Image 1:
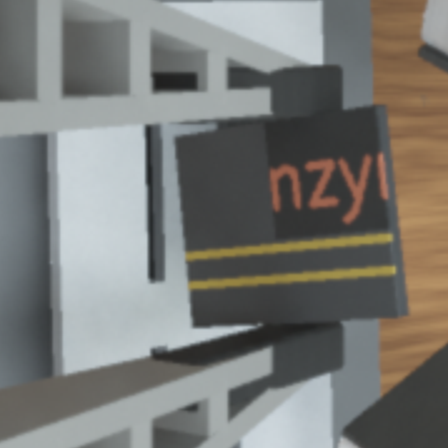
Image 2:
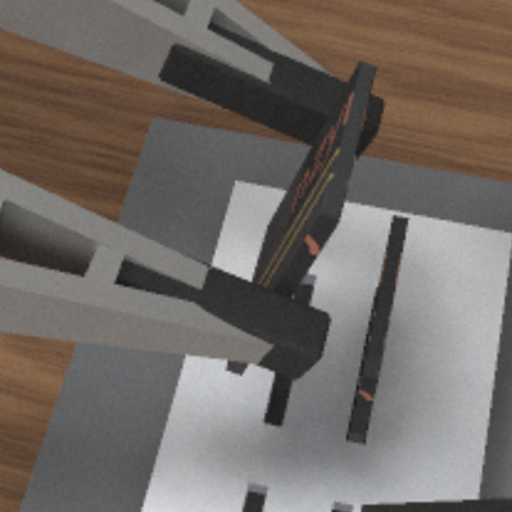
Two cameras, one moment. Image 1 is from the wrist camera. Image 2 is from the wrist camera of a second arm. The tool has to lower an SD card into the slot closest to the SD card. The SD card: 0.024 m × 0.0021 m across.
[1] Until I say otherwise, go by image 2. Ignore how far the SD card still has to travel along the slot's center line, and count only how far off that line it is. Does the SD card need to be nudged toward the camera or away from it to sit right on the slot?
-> Away from it

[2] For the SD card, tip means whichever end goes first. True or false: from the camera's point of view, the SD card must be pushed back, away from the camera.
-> True

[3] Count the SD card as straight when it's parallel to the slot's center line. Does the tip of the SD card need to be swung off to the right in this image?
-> Yes.

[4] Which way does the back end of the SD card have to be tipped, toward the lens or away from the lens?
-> Toward the lens

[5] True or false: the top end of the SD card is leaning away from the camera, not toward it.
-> True

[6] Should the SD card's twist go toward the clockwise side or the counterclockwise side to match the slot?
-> counterclockwise

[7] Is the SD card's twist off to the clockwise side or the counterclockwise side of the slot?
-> clockwise

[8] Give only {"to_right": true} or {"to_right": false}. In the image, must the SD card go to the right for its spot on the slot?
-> {"to_right": true}

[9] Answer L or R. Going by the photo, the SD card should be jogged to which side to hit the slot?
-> R

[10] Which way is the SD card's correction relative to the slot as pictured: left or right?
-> Right
